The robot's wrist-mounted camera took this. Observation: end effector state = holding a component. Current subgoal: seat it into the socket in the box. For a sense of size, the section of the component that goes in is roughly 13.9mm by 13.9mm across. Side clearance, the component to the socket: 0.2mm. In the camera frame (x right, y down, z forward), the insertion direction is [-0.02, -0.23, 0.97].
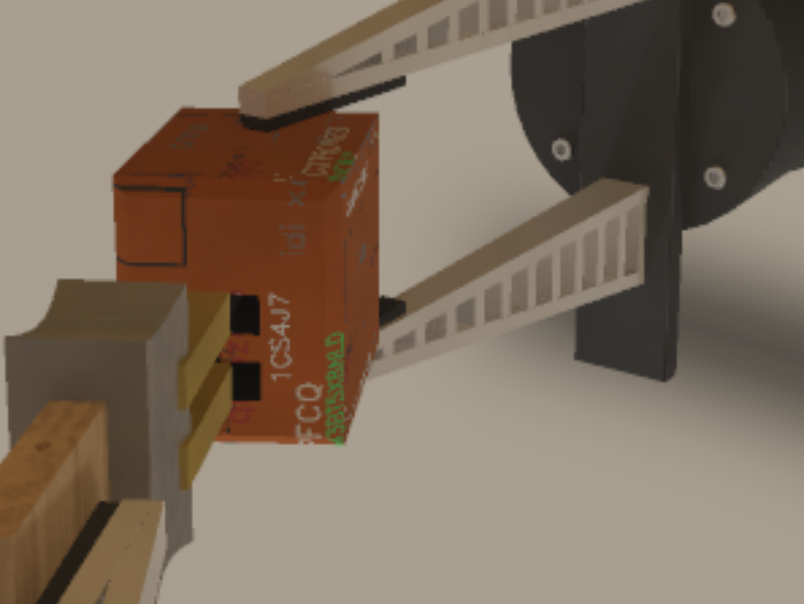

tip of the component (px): [171, 345]
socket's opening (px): [202, 347]
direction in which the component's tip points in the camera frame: [-0.02, -0.23, 0.97]
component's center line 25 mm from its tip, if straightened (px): [103, 449]
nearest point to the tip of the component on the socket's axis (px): [169, 401]
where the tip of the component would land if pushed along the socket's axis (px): [204, 295]
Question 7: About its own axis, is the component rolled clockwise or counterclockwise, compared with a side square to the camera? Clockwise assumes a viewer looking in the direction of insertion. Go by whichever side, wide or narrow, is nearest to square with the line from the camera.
counterclockwise
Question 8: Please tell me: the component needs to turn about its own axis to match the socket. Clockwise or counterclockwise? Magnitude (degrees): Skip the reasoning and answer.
1° counterclockwise
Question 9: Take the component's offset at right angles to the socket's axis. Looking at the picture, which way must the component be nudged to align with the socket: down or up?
Down
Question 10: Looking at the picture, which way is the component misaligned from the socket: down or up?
Up
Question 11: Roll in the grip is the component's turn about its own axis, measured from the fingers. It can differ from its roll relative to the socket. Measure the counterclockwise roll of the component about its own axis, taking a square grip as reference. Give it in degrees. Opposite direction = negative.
-1
